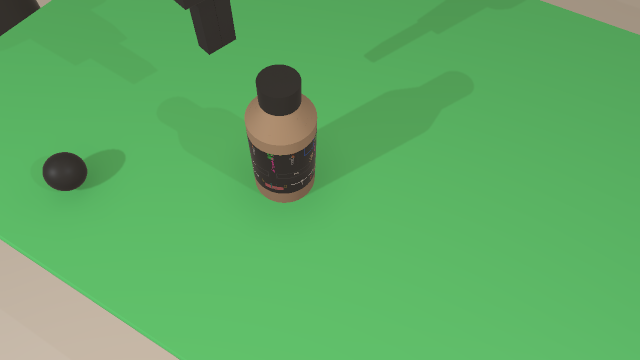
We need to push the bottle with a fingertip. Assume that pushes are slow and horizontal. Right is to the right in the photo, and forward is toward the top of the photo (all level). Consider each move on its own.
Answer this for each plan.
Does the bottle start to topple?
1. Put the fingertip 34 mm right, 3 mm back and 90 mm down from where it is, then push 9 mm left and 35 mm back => No
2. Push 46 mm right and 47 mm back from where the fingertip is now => Yes
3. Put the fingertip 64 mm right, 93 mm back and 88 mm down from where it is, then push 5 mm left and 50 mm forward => No
